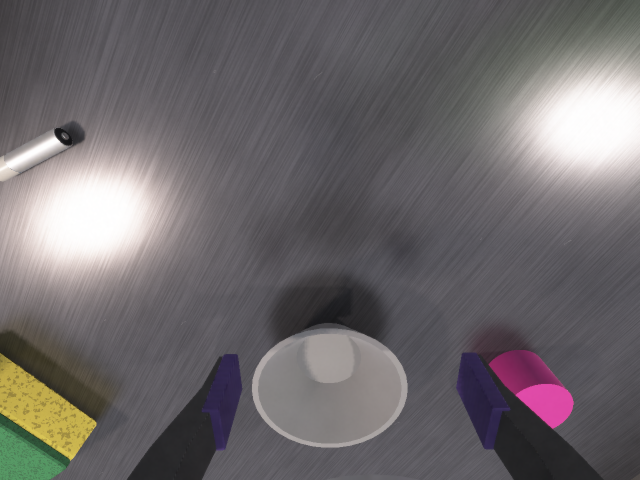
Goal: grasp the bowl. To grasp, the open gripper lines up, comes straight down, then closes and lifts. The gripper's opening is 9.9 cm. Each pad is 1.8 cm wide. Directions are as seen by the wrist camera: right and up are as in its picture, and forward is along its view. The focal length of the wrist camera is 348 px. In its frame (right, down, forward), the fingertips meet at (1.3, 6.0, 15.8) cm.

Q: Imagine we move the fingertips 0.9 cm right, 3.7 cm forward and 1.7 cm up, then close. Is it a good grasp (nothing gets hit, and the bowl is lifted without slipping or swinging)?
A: No.

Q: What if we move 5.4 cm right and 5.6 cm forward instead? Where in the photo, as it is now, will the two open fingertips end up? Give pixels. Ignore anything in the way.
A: (348, 337) and (510, 335)

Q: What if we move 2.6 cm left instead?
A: (183, 372) and (400, 370)

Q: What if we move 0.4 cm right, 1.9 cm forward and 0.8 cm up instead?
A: (256, 341) and (450, 339)

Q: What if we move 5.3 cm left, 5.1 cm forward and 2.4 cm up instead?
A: (171, 300) and (335, 299)
